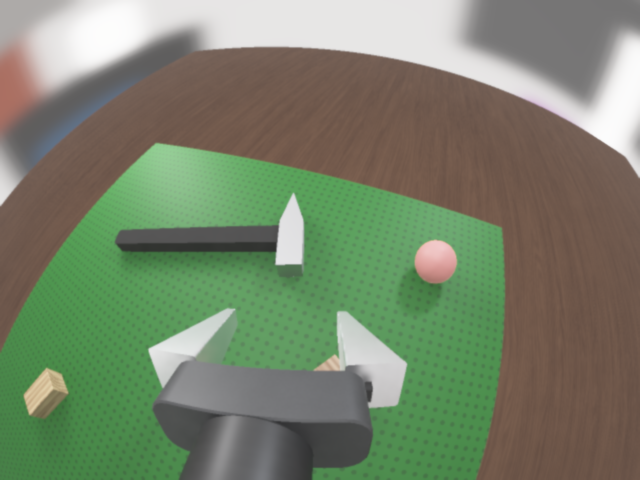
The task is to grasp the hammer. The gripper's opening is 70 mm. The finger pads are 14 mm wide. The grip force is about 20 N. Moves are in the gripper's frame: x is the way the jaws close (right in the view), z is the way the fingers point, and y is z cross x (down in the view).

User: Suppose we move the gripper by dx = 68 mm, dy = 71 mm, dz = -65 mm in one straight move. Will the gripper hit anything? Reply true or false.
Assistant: false

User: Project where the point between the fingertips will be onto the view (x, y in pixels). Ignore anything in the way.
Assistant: [388, 456]

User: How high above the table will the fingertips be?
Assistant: 53 mm

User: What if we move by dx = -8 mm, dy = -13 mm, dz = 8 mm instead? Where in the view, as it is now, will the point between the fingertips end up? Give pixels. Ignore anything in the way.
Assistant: [275, 296]

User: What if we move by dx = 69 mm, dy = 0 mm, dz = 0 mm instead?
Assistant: [386, 318]

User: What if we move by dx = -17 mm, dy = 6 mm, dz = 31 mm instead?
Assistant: [270, 305]

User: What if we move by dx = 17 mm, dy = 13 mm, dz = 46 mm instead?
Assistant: [313, 304]

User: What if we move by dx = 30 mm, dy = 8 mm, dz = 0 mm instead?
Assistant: [330, 329]

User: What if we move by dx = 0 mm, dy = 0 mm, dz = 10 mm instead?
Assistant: [287, 312]

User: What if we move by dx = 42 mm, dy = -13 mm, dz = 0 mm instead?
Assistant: [347, 302]

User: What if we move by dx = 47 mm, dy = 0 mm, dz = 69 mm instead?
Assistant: [346, 281]
